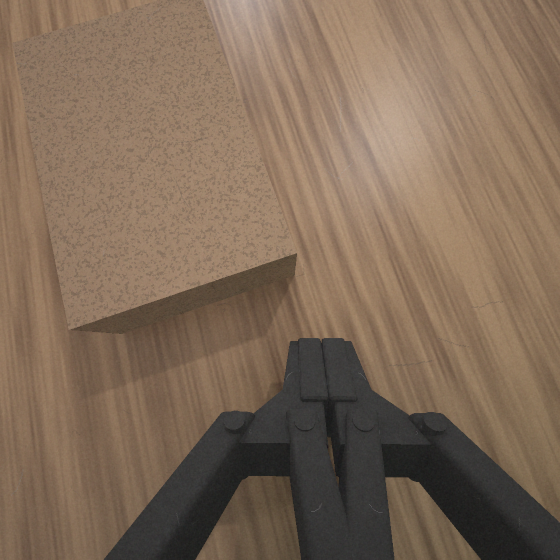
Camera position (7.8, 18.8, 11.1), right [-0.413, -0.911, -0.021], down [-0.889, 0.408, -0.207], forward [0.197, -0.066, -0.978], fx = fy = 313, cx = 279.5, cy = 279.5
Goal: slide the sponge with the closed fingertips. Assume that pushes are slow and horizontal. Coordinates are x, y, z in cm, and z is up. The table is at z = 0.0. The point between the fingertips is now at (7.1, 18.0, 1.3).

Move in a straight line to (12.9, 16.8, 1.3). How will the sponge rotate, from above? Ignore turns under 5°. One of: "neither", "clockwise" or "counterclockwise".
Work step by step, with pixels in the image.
The push goes from (319, 357) to (278, 184).
In the image, it goes mostly up.
The center of mass is at (160, 164).
The push's line passes right of the center of mass.
Pushing up, right of the center of mass, turns it counterclockwise.
Answer: counterclockwise
